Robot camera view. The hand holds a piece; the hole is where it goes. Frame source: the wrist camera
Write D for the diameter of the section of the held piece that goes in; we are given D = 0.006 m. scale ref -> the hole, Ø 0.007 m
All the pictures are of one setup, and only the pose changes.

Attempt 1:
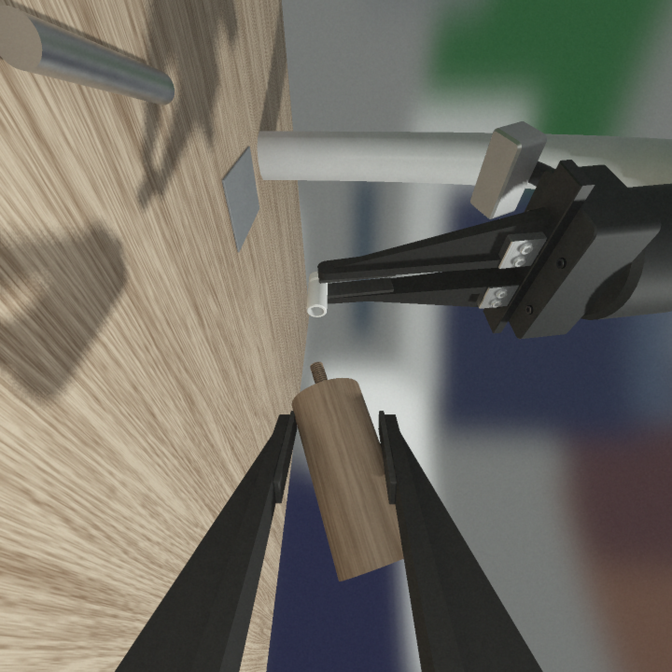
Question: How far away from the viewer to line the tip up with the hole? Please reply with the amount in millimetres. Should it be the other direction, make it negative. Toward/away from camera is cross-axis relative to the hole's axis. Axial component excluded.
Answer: -1.4

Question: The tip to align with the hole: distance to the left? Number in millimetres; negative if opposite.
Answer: 1.1
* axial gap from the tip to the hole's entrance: 29.0 mm

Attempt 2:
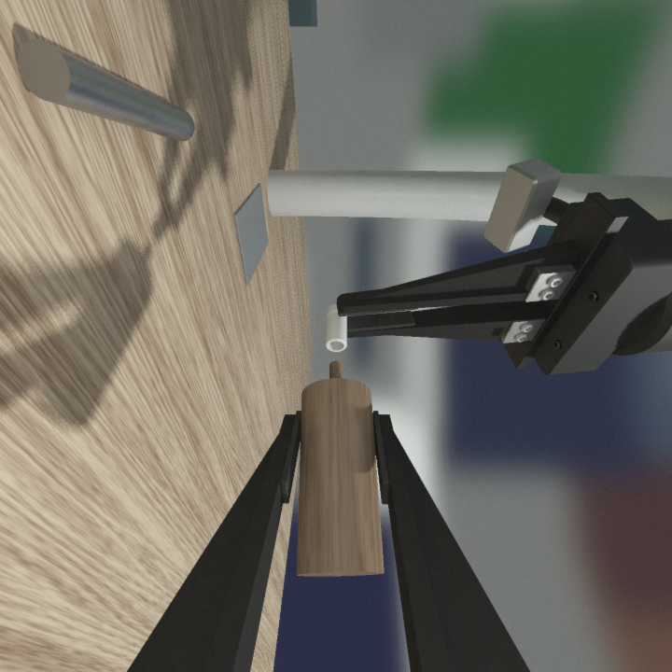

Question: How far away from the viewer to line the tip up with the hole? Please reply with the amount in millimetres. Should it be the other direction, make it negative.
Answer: -1.6

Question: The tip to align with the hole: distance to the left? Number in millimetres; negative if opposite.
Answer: 0.0

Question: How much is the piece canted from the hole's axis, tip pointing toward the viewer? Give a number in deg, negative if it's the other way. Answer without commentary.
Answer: 3.4
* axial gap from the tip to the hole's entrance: 9.0 mm

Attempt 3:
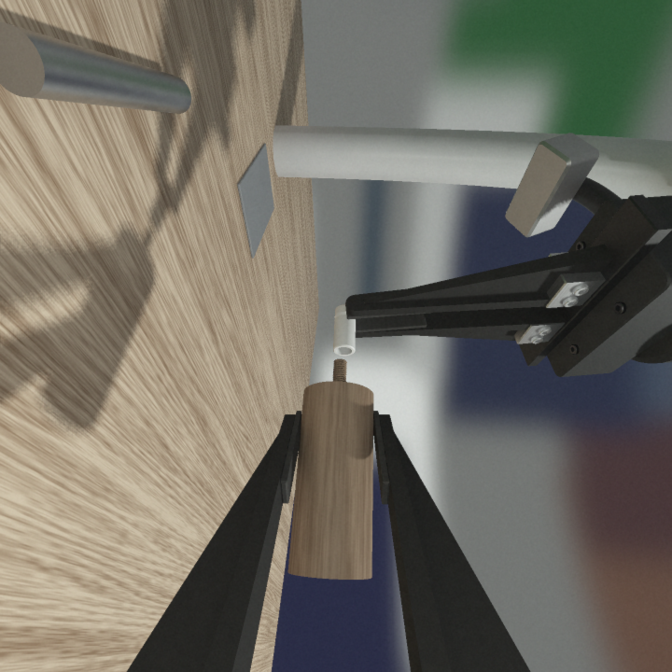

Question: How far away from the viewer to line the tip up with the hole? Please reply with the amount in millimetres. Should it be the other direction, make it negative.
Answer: -0.7

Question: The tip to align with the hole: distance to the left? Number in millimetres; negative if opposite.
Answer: -1.4

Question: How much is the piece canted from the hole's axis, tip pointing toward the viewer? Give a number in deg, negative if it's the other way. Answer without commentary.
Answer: 2.1
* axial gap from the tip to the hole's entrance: 4.9 mm

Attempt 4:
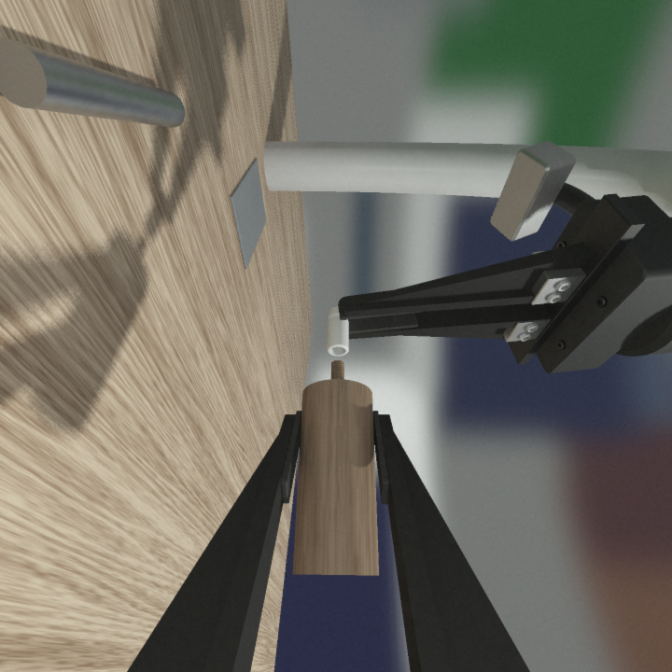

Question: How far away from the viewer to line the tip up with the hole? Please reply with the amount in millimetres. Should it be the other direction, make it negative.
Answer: 0.0

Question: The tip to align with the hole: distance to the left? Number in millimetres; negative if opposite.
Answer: 0.0

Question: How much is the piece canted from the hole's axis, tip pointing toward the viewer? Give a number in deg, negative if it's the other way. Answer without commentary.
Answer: 0.0
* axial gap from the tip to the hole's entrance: 6.4 mm

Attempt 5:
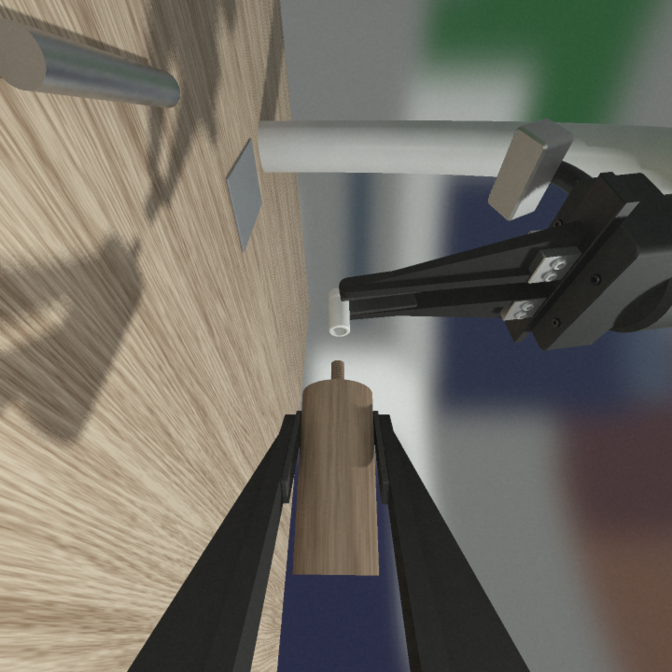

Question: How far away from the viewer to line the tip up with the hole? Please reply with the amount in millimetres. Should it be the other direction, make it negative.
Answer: -1.2

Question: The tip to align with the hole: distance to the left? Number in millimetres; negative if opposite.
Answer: -0.9

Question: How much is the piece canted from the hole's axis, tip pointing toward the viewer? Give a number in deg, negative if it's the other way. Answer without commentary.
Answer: -2.7
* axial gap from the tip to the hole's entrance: 15.9 mm
